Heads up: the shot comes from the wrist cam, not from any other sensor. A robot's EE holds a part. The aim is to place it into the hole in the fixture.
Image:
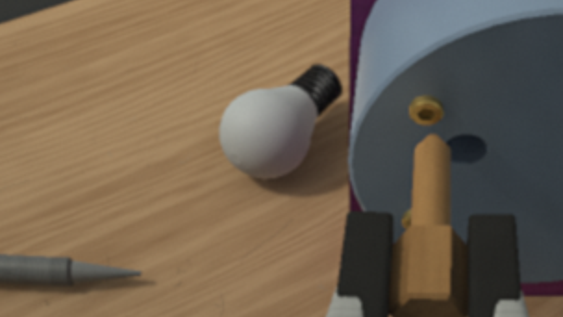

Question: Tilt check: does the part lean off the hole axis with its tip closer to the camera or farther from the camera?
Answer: farther
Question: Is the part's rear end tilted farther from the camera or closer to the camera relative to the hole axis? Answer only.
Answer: closer
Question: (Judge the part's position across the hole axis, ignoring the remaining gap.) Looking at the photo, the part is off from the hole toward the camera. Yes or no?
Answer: Yes
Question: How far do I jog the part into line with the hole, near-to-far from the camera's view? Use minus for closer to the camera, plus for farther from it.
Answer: +4.5 mm
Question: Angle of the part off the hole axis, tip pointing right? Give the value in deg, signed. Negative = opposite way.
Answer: 1
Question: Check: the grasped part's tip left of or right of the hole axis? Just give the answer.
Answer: left
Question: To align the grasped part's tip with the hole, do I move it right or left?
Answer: right
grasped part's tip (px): [433, 138]
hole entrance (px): [465, 149]
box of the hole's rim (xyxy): [443, 134, 487, 164]
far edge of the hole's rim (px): [465, 164]
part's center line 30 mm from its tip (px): [428, 299]
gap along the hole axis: 1.9 mm
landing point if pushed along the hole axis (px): [433, 129]
